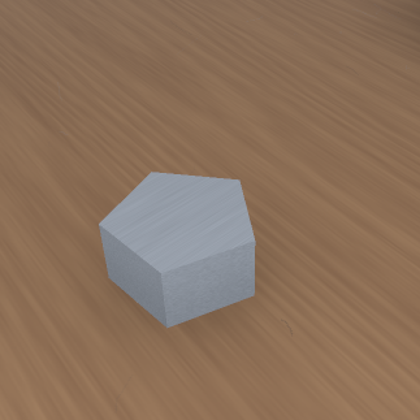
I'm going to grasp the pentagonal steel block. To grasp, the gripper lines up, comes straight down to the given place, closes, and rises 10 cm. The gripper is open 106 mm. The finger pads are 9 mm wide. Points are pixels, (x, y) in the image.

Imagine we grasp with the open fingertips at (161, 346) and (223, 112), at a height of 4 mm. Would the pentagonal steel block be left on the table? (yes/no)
no
